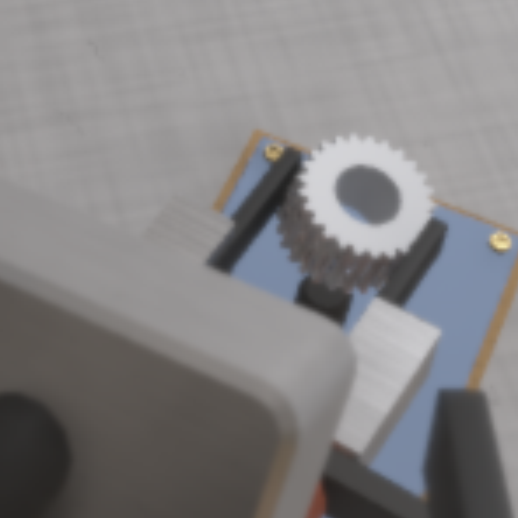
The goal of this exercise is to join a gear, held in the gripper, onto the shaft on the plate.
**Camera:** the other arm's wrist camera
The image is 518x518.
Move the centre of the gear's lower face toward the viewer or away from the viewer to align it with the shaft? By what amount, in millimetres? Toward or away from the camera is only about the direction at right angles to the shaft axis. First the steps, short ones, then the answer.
Lower end at [341, 233], shaft at [326, 290]
Gap along the axis ≈ 24.5 mm
Pushed straight on, it lands at [324, 292]
Its miss has a component of 2.9 px toward the viewer
Scale that way ≈ 3.68 px/mm
Offset = 2.9 / 3.68 = 0.8 mm
So: away, 0.8 mm
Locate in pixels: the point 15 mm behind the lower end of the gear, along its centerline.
[366, 196]
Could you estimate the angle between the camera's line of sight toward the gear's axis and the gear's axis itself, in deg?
37°
